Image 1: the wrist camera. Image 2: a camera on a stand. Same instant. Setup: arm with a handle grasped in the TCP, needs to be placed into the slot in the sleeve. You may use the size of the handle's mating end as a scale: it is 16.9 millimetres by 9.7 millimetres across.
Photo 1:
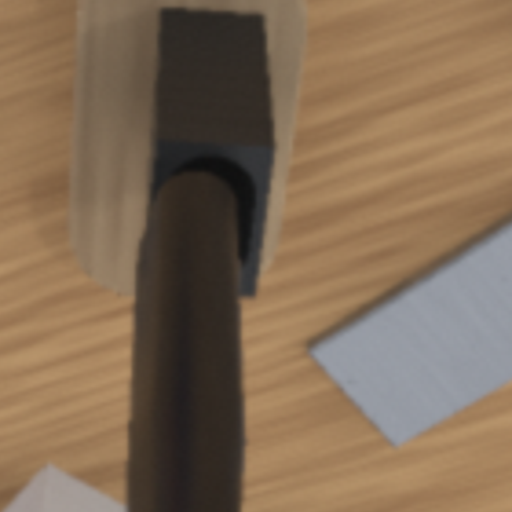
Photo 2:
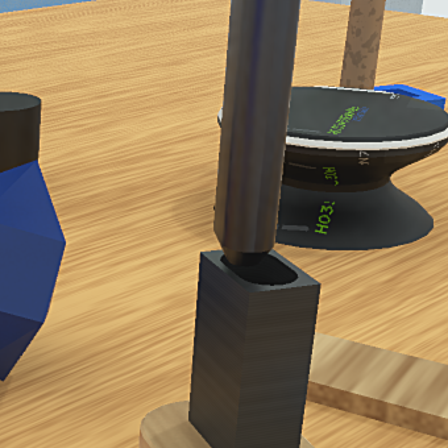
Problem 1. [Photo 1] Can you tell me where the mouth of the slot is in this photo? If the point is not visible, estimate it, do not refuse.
[207, 221]

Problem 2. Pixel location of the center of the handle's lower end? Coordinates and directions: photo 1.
[185, 215]

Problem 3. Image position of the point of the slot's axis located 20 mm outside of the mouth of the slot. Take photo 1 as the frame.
[209, 312]

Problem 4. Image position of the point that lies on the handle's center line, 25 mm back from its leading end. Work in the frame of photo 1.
[185, 332]

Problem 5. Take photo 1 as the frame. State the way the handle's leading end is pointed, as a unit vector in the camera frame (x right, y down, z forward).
[0.02, -0.65, 0.76]

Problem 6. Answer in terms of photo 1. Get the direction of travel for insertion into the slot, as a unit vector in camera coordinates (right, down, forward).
[0.02, -0.65, 0.76]

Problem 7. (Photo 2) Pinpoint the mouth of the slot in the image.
[258, 267]

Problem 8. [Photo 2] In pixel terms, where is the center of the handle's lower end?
[241, 256]

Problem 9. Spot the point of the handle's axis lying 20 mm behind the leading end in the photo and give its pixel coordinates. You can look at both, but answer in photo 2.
[251, 151]

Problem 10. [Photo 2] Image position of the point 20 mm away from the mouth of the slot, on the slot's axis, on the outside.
[268, 162]

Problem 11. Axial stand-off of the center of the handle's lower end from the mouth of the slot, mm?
2 mm

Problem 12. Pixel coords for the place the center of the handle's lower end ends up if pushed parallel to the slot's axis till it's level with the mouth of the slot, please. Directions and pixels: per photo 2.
[240, 265]

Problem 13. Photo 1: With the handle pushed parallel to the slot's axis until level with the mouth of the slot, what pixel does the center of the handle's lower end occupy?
[185, 207]

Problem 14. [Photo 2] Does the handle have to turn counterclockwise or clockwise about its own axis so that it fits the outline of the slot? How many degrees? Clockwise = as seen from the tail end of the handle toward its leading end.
Counterclockwise, 13 deg

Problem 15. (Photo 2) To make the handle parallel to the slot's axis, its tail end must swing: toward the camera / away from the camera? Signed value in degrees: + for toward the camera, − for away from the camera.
0

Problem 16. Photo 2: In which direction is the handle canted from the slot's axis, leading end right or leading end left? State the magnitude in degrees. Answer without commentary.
0 deg

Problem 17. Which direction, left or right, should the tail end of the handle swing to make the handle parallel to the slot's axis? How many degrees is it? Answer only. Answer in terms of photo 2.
0 deg

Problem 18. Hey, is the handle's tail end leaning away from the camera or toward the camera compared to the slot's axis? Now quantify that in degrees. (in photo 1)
0 deg

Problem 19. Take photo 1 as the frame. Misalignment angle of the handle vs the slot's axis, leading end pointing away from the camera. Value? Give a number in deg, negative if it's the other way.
0
